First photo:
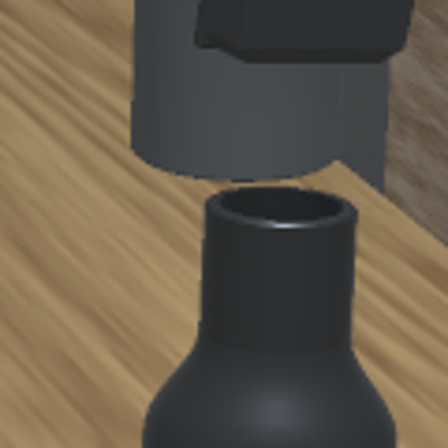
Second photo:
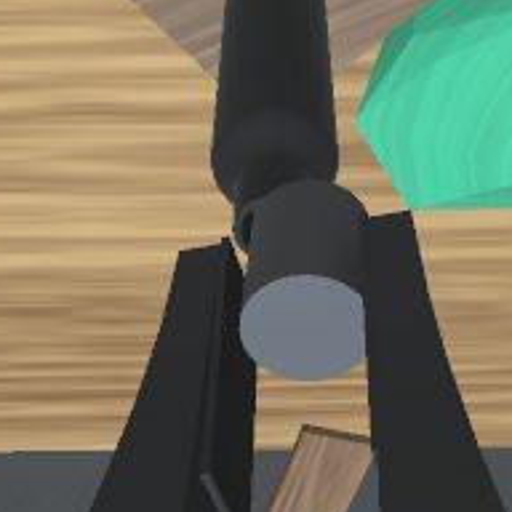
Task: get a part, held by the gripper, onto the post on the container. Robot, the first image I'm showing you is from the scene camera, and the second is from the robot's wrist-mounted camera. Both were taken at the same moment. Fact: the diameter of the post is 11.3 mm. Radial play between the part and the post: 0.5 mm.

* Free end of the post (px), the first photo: [281, 204]
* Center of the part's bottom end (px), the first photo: [235, 151]
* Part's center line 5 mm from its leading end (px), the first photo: [237, 86]
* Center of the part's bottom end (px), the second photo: [311, 229]
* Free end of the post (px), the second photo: [274, 230]
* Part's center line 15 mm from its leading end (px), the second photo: [308, 299]
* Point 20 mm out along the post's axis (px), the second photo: [274, 328]
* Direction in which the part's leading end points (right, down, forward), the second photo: [0.03, -0.60, 0.80]
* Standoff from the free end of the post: 2.9 mm
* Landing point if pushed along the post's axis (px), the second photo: [311, 217]
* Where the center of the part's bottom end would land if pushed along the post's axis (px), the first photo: [233, 188]
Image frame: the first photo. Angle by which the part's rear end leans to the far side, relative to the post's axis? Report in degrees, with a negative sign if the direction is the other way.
-3.5
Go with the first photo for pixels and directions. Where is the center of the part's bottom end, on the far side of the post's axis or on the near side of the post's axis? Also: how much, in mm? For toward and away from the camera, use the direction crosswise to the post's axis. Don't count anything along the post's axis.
4.0 mm to the far side
